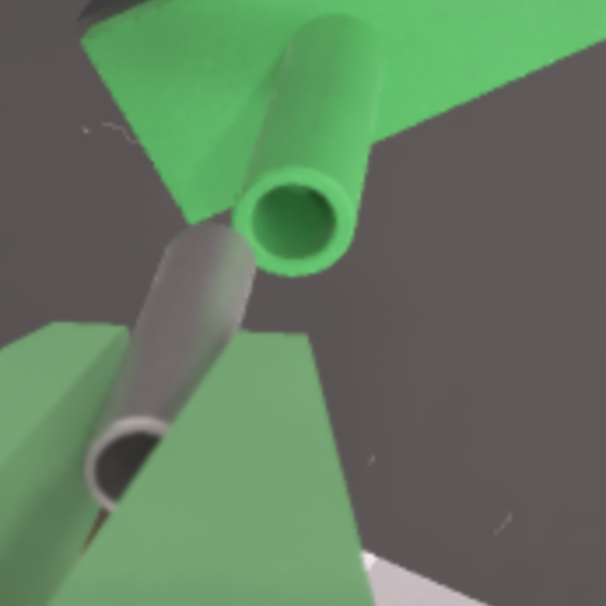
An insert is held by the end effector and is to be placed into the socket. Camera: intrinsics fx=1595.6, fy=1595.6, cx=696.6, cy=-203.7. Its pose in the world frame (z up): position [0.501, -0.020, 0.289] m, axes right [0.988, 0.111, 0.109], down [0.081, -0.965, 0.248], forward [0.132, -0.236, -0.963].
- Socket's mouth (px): (292, 223)
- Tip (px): (209, 264)
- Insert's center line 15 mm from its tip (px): (173, 369)
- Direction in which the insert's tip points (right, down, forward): [-0.13, -0.21, 0.97]
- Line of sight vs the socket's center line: 30°
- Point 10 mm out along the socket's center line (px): (276, 283)
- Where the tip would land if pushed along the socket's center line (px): (244, 165)
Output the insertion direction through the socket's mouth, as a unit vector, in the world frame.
[0.00, 0.00, -1.00]
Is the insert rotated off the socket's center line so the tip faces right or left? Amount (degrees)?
0°
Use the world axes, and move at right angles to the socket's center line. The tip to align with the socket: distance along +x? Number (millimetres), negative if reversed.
4.6
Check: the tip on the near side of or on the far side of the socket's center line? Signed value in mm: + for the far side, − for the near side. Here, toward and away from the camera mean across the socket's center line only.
-4.5
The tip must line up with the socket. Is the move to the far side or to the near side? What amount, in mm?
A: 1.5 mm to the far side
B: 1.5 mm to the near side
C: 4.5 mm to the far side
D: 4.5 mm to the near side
C
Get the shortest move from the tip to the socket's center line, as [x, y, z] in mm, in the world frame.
[4.6, -5.6, 0.0]
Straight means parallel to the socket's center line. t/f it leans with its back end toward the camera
true
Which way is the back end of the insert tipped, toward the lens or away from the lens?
Toward the lens
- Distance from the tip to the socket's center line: 7.2 mm
